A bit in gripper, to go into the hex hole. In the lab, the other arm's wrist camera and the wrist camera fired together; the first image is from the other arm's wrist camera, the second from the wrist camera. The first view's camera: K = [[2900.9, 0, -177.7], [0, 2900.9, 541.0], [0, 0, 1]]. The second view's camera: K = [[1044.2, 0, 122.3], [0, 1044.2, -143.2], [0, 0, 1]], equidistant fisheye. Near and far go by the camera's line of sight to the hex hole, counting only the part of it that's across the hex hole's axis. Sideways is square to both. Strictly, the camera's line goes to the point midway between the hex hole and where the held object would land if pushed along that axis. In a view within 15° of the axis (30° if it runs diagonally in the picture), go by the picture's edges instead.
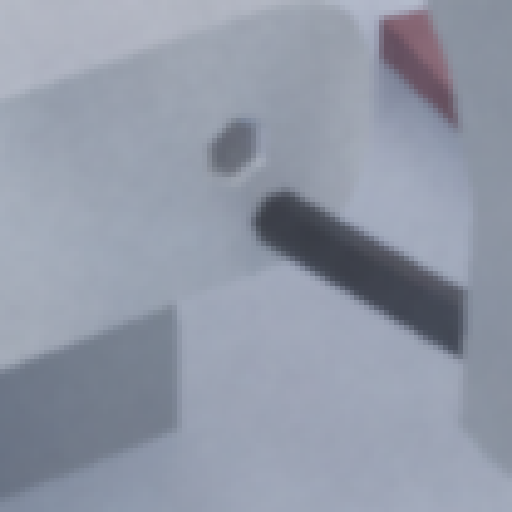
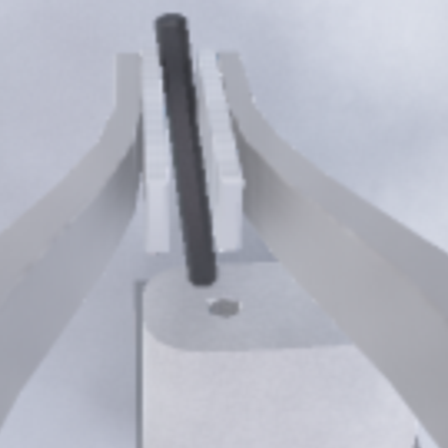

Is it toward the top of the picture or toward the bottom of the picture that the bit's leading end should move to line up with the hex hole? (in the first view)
Up
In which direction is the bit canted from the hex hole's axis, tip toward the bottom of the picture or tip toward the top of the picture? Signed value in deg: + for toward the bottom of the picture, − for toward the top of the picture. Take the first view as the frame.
5
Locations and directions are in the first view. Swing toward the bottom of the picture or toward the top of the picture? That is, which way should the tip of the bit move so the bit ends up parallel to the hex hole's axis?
Up
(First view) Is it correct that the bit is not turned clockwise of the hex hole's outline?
Yes
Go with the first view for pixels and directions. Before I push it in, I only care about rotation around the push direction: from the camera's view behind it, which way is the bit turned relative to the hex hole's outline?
Counterclockwise
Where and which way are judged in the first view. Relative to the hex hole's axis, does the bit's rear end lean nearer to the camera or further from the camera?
Further
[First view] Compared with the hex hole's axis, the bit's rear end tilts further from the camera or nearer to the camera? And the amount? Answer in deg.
Further, 5 deg
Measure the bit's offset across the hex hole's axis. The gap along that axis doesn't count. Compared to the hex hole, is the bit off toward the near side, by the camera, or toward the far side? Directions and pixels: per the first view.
Toward the far side, 6 mm.
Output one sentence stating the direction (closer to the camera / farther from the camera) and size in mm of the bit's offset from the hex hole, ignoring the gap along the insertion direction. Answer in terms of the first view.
The bit is 6 mm farther from the camera.
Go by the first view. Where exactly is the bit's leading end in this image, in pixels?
(270, 214)
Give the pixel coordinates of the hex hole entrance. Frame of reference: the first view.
(237, 152)
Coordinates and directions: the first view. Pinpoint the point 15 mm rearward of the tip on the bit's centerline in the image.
(419, 300)
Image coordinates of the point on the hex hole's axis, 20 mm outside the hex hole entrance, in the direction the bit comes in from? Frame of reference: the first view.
(413, 280)
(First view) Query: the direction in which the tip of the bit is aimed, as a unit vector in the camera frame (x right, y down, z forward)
[-0.57, -0.46, 0.68]
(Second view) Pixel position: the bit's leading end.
(203, 280)
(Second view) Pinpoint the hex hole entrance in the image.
(224, 305)
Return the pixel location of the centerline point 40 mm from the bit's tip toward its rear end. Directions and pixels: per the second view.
(171, 25)
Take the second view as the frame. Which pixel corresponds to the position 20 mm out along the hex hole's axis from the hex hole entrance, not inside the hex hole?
(229, 182)
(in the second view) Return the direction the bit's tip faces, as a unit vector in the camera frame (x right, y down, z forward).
[0.13, 0.97, 0.20]
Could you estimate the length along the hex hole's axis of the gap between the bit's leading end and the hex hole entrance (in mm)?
0 mm
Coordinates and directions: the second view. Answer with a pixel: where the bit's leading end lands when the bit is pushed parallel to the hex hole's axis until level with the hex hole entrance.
(203, 283)
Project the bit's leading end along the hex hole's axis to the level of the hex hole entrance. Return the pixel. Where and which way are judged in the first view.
(267, 212)
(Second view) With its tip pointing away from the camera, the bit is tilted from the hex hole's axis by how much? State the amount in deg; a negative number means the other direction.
1
